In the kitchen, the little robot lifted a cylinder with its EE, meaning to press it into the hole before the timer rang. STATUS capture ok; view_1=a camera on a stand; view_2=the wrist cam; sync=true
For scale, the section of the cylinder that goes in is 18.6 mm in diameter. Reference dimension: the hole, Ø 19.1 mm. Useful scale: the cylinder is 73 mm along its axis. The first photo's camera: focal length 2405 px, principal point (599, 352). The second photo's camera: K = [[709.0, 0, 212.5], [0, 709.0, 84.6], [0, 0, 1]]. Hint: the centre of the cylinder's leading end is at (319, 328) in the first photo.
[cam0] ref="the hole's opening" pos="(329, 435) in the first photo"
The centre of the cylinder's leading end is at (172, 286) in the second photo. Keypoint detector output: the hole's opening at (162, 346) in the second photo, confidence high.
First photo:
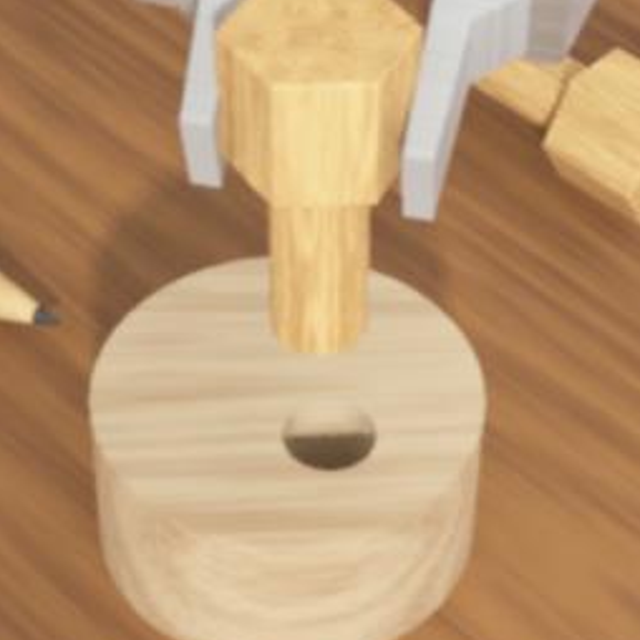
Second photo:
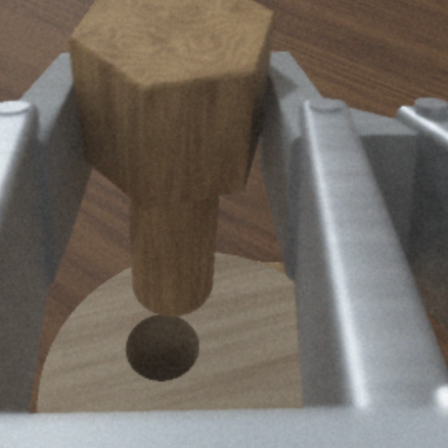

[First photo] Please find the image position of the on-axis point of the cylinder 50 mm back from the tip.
(319, 131)

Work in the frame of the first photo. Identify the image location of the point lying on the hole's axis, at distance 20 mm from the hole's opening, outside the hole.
(331, 367)

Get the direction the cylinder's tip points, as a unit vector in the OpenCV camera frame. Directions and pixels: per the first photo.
[-0.08, 0.70, 0.71]

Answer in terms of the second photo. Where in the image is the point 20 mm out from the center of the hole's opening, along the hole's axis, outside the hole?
(161, 300)

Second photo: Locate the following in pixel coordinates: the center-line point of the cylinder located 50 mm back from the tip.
(174, 125)

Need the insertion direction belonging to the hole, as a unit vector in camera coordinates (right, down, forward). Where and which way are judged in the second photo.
[-0.03, 0.79, 0.62]

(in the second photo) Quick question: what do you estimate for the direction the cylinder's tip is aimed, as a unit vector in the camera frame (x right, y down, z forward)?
[-0.04, 0.78, 0.63]

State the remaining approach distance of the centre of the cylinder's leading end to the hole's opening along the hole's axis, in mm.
28.2 mm

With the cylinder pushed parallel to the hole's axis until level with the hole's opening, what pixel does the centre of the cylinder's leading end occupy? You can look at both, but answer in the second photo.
(173, 353)

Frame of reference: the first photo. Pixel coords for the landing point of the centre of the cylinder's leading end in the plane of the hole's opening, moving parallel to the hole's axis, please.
(317, 425)

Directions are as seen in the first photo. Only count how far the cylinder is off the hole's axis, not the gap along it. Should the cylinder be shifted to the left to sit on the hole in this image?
No

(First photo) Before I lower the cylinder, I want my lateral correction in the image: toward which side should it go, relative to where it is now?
The right.

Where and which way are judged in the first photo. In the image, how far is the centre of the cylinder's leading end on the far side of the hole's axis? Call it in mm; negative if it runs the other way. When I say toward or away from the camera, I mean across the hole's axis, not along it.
2.5

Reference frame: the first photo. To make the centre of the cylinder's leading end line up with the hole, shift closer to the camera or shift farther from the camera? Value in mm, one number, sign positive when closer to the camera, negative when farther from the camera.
2.5

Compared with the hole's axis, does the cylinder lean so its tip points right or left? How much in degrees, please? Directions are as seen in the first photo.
right, 1 degree

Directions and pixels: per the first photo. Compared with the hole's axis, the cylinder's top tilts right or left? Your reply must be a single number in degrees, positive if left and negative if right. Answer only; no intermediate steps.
1

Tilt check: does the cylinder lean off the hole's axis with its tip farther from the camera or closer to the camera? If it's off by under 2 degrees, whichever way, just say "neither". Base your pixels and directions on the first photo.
neither

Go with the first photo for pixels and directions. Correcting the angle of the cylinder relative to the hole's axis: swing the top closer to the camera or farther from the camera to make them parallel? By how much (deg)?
closer, 1 degree

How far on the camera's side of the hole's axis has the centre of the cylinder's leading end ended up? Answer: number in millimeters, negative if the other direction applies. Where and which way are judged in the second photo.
2.2
